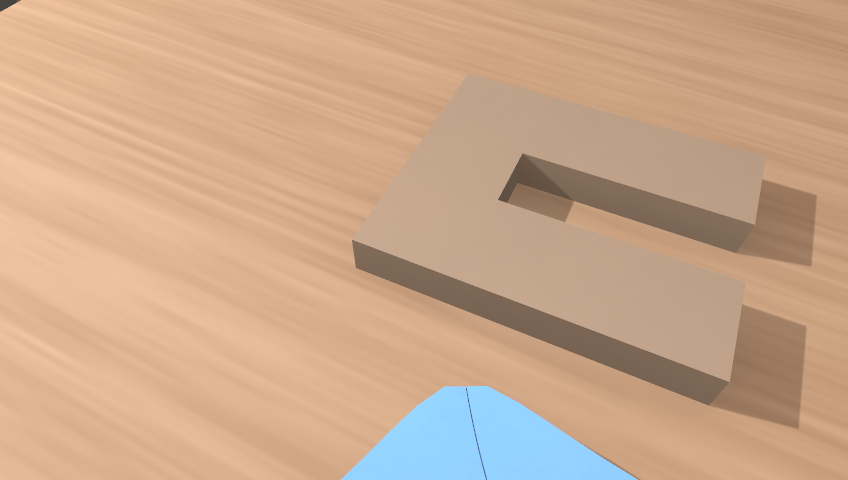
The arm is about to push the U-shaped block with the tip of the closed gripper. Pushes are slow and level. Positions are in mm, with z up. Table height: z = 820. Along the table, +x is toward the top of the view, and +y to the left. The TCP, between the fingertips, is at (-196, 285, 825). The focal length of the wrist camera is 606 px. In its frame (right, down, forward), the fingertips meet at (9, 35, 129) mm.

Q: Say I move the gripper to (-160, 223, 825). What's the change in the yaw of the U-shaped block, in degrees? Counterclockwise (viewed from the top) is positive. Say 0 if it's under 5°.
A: 32

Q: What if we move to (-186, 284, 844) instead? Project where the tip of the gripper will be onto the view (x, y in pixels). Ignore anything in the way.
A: (470, 318)
